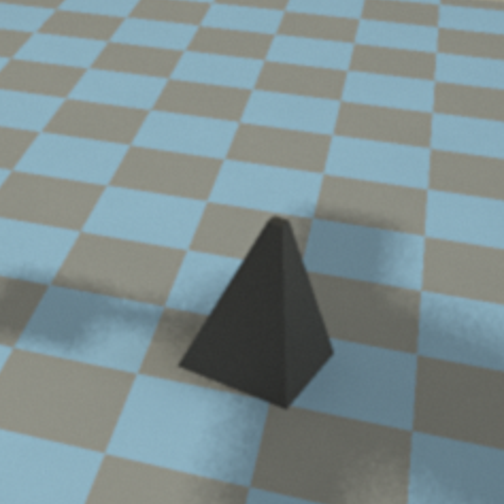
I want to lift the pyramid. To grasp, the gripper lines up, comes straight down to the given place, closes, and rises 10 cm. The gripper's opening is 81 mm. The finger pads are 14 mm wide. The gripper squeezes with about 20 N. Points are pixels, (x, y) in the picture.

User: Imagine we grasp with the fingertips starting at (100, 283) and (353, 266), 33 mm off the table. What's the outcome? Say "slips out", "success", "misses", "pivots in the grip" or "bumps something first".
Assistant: success
